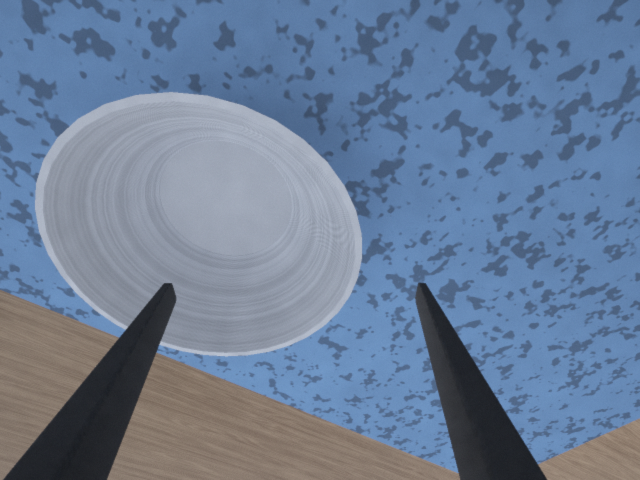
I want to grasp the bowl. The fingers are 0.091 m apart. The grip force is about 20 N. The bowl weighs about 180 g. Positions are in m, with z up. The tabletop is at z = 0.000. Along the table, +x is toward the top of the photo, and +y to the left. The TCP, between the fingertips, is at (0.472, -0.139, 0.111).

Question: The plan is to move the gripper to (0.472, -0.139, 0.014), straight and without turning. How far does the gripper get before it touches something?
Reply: All the way

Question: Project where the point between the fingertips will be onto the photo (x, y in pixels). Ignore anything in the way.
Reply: (304, 176)

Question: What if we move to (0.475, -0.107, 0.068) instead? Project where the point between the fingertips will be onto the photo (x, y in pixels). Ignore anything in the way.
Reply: (232, 221)

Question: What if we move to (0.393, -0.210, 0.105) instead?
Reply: (441, 396)

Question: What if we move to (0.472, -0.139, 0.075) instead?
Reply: (299, 235)

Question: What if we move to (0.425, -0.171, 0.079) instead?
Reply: (364, 314)

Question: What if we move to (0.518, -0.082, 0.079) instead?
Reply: (144, 140)

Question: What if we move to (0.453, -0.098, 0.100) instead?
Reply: (203, 304)

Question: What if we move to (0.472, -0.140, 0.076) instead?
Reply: (301, 236)

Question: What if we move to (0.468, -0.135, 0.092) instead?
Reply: (288, 265)
